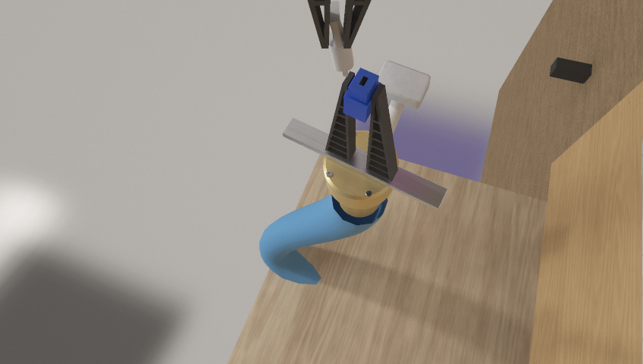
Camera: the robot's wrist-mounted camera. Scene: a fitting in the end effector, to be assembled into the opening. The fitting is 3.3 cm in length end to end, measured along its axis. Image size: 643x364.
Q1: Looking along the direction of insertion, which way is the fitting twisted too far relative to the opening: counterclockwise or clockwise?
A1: counterclockwise

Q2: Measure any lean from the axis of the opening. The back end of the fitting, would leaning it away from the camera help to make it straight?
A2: No

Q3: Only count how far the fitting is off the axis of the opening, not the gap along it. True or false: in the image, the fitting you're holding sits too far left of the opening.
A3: True

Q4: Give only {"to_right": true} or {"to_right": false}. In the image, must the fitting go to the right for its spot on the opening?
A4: {"to_right": true}

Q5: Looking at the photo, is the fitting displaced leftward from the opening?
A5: Yes

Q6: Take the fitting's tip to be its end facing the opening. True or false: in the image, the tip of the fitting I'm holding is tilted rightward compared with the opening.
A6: True

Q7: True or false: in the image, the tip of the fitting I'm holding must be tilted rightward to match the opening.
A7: False

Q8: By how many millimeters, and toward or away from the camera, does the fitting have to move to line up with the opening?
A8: 2.1 mm away from the camera.

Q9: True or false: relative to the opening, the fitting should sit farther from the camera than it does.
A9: True

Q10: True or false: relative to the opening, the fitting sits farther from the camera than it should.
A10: False
